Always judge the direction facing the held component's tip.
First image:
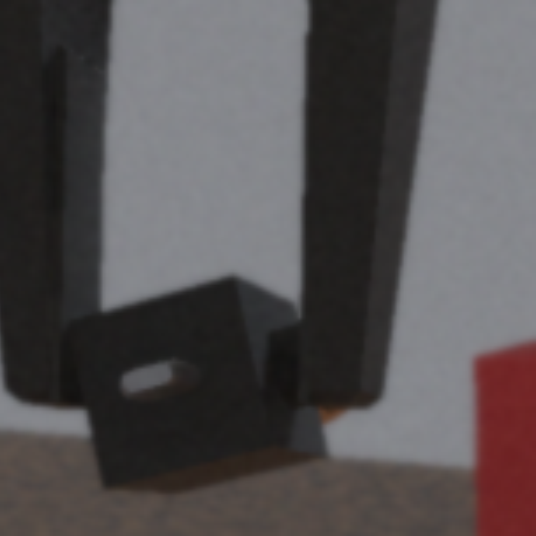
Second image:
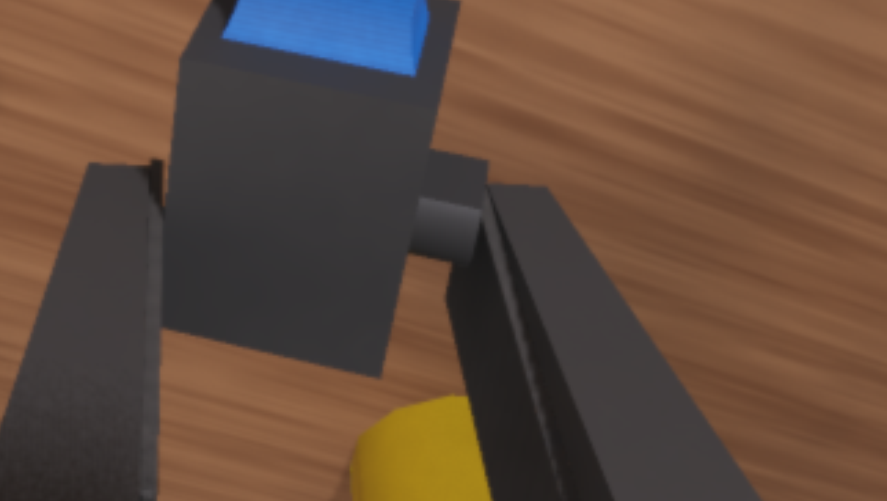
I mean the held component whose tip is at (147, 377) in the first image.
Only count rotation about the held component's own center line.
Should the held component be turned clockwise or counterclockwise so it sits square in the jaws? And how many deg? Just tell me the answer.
14.1 degrees clockwise
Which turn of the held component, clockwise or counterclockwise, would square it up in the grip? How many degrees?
14.1 degrees clockwise
